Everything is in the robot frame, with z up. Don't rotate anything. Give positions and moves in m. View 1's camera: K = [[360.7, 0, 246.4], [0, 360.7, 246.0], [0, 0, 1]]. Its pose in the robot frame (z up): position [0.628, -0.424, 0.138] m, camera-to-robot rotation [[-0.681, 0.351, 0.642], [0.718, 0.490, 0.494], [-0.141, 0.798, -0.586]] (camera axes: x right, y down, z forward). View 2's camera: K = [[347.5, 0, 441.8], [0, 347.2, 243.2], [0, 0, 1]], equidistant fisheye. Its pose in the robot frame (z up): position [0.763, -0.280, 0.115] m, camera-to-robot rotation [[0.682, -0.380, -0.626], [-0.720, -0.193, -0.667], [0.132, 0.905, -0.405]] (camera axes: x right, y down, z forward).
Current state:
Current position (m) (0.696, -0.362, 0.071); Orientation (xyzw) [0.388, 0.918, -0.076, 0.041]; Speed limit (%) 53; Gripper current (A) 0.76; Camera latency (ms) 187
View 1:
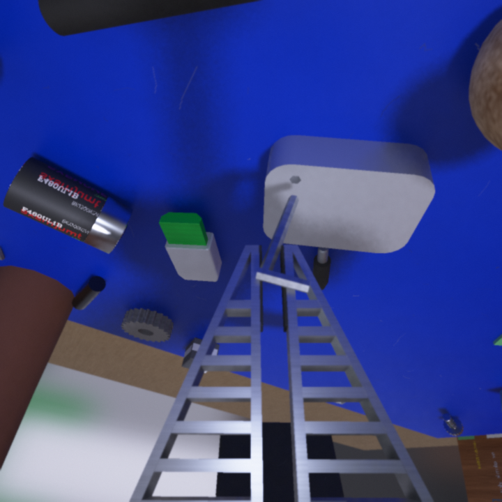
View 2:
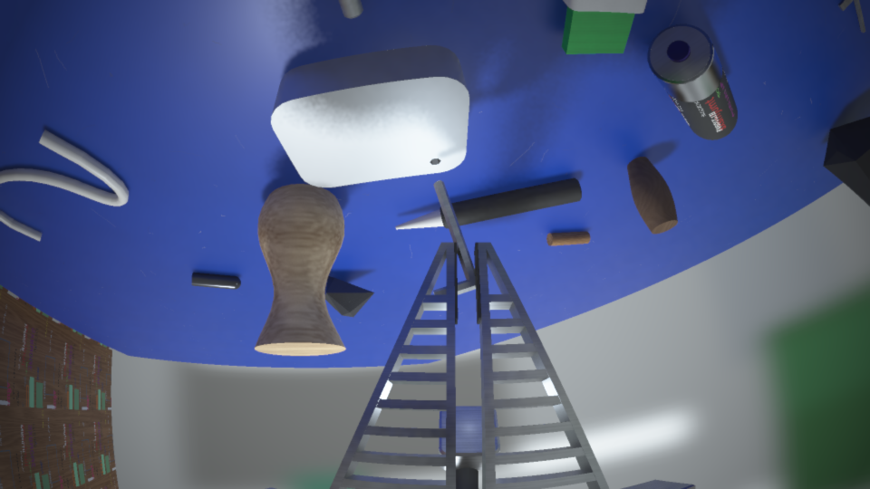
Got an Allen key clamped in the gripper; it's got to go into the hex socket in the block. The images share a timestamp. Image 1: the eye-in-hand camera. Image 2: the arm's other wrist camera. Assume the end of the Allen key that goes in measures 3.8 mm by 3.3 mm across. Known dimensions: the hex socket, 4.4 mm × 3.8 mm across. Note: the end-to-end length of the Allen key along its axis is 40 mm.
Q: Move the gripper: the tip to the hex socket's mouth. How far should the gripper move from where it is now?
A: (0.000, 0.000, -0.010)
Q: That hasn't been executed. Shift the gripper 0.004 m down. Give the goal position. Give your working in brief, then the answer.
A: Now at (0.696, -0.362, 0.071)
Move by (0.000, 0.000, -0.004)
x: 0.696 + 0.000 = 0.696
y: -0.362 + 0.000 = -0.362
z: 0.071 - 0.004 = 0.067
Final answer: (0.696, -0.362, 0.067)
